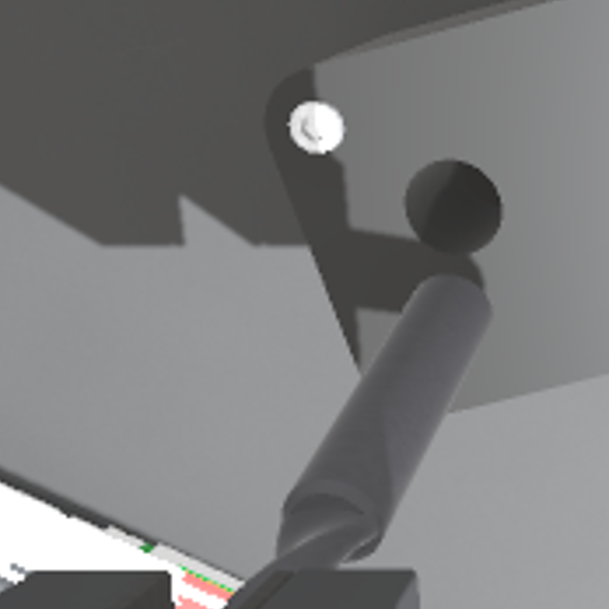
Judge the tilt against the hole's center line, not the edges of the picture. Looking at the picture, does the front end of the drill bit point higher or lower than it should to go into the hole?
higher
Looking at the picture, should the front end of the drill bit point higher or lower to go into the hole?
lower
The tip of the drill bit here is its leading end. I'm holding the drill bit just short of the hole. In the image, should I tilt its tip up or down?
Down
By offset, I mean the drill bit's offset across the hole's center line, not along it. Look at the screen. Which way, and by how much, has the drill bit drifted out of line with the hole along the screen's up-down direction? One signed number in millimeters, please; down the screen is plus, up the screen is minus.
+8.8 mm
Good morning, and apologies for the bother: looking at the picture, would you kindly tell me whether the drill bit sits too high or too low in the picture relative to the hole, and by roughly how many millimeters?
Too low, by 8.8 mm
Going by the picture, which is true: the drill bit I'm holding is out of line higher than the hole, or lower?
lower
